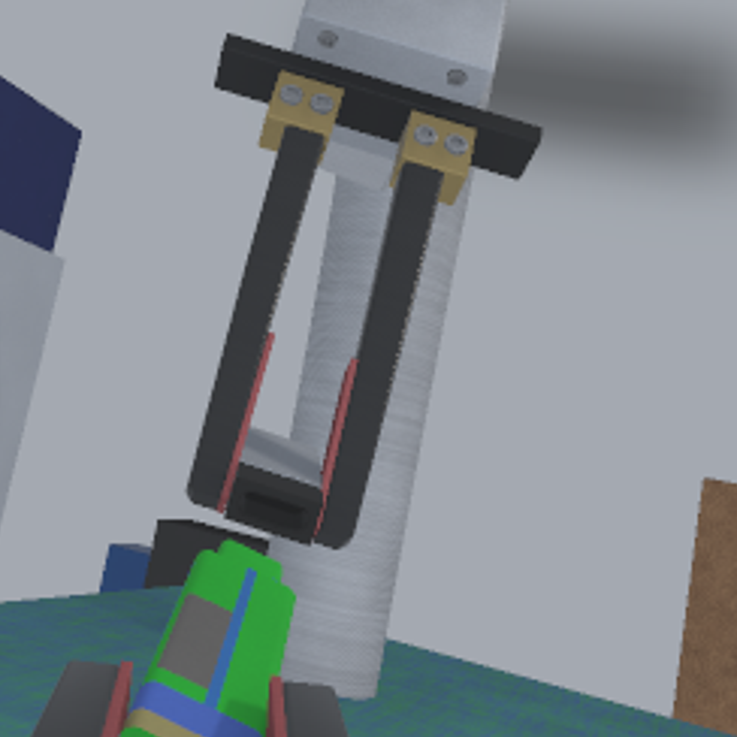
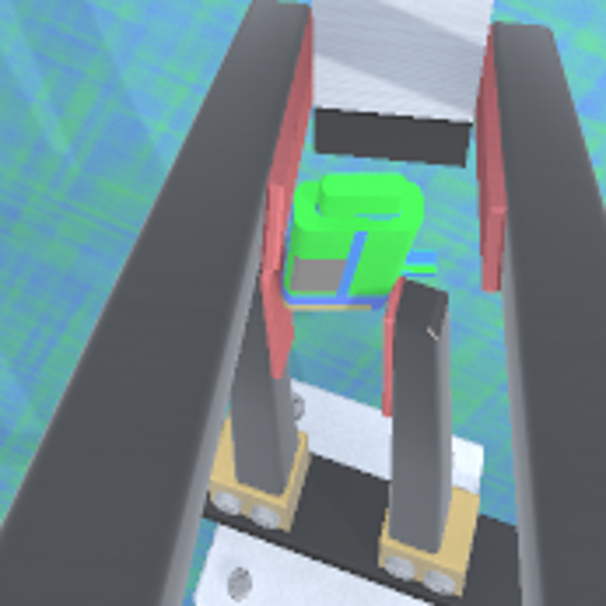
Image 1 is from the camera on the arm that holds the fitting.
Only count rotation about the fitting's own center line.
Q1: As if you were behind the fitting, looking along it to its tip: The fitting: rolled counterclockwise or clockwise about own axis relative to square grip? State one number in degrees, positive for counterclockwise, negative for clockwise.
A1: -18
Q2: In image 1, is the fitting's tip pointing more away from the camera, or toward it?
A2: away
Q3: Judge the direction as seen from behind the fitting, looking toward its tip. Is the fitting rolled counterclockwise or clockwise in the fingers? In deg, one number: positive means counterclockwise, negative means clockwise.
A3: -18
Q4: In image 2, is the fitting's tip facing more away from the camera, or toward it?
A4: toward
